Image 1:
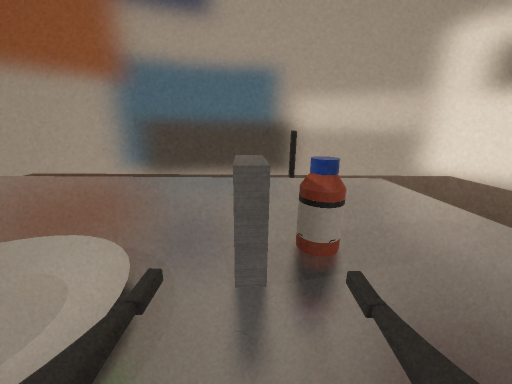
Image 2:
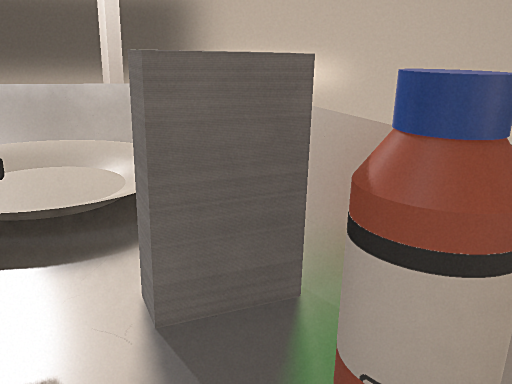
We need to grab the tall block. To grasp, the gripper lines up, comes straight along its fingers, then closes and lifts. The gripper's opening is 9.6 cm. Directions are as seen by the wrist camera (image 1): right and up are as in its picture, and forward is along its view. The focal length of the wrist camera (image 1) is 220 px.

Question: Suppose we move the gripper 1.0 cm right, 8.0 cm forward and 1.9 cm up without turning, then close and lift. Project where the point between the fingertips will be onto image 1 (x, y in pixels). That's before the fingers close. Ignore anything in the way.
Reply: (266, 220)

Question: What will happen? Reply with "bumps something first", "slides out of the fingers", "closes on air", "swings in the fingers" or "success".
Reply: success

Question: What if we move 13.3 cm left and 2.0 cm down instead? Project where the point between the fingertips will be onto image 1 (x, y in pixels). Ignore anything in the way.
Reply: (1, 313)
